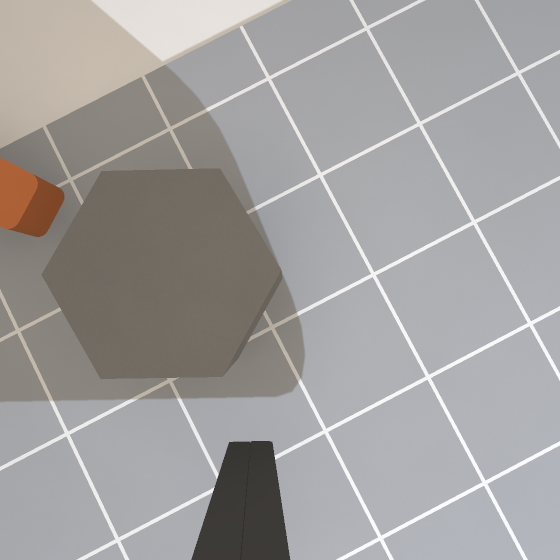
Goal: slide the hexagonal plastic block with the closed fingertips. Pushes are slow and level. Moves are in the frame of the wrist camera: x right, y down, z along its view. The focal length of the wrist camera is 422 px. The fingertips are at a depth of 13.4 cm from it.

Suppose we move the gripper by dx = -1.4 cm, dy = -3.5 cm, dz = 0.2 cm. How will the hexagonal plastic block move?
It slides along with almost no turn.

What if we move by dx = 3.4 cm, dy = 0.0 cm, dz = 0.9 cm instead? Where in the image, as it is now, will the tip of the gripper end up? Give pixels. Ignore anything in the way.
[354, 435]

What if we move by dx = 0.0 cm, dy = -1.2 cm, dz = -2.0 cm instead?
[246, 429]

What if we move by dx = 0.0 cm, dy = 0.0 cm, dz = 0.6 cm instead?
[252, 438]

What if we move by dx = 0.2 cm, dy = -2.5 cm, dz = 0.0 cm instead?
[256, 367]
